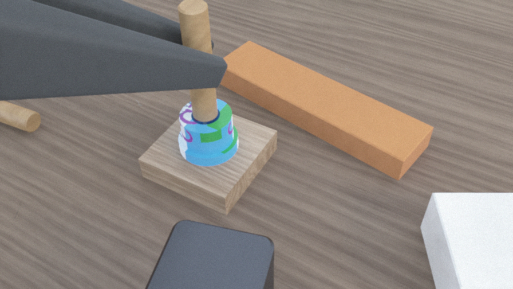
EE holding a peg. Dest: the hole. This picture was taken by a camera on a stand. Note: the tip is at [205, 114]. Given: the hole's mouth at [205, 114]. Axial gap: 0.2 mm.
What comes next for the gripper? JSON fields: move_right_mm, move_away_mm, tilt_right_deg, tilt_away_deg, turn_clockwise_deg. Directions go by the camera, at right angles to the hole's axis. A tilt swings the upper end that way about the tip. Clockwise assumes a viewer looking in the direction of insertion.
{"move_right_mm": 0.0, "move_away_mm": 0.0, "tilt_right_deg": 0, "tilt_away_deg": 0, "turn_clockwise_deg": 0}
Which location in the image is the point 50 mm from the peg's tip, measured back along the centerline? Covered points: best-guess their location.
[193, 11]
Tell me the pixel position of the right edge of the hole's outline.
[220, 113]
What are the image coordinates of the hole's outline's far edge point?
[204, 105]
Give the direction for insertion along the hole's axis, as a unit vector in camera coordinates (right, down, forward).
[0.02, 0.70, 0.71]
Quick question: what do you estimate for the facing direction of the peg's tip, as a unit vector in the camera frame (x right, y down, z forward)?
[0.02, 0.70, 0.71]
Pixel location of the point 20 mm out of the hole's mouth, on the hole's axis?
[201, 77]
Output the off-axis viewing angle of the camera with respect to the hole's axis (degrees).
49°
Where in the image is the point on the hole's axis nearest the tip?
[205, 114]
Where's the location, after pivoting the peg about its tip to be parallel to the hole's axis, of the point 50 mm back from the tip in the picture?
[193, 11]
